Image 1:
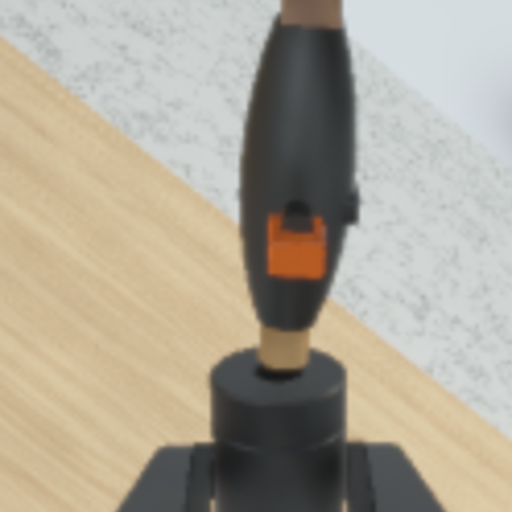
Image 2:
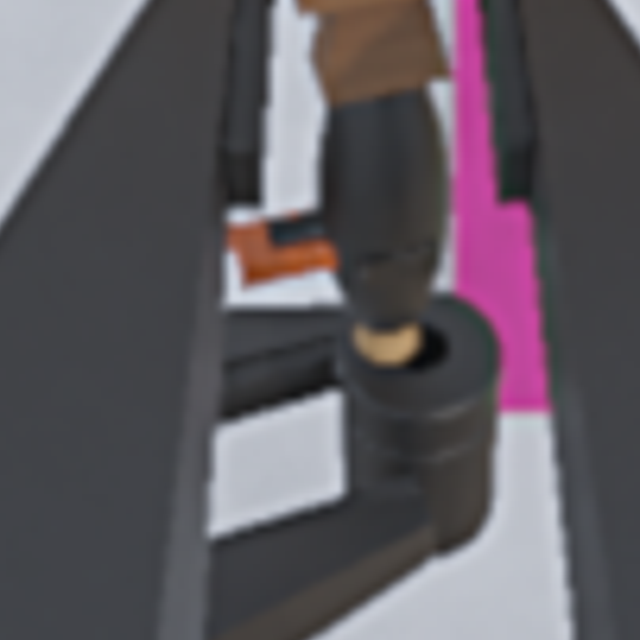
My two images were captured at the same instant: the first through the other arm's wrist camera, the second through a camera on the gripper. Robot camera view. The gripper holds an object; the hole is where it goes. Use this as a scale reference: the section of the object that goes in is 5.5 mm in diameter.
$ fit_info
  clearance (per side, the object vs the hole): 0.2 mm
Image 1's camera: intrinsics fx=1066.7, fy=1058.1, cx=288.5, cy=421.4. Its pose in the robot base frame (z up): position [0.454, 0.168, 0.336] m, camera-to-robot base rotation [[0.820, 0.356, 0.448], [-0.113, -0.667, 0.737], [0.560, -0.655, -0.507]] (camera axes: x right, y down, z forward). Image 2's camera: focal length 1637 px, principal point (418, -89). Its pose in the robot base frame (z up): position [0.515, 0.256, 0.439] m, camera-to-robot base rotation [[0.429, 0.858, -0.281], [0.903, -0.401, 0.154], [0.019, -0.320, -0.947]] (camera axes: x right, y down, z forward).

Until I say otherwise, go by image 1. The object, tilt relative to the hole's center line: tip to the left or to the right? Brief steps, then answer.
Tip at (283, 358)
30 mm back along its center line: (304, 88)
If it were straight, that would be at (281, 85)
The difference has a component of 23.1 px to the right
At about 10.14 px/mm, that's 23.1 / 10.14 = 2.3 mm
Its rear end leans asin(2.3 / 30) = 4° that way, so its tip points to the left
So: left
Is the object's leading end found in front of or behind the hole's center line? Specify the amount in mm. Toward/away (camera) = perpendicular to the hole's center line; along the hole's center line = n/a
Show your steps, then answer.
Image 1: tip at (283, 358), hole at (278, 371)
Image 2: tip at (387, 338), hole at (420, 347)
Let g be the gap along the axis, d the offset away from image 1's camera, and s the offset to the right in image 1
s ≈ 0.6 mm
In image 1 it looks 1.4 mm out along the axis: 0.9 g + 0.43 d = 1.4
In image 2 it looks -3.1 mm across the axis (right is positive): 0.96 d + 0.28 s = -3.1
Solving: g = 3.2 mm, d = -3.4 mm
So: in front, 3.4 mm
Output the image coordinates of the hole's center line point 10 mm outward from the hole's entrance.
(277, 291)
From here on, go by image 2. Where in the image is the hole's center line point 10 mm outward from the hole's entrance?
(420, 277)
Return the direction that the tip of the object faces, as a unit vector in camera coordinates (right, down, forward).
[0.00, 0.76, 0.65]
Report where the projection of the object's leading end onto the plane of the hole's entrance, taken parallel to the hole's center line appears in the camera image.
(387, 359)
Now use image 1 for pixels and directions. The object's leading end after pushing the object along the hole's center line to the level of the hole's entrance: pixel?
(283, 384)
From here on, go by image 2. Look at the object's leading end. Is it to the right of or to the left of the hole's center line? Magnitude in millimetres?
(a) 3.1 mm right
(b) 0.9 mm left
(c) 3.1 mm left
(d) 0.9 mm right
c
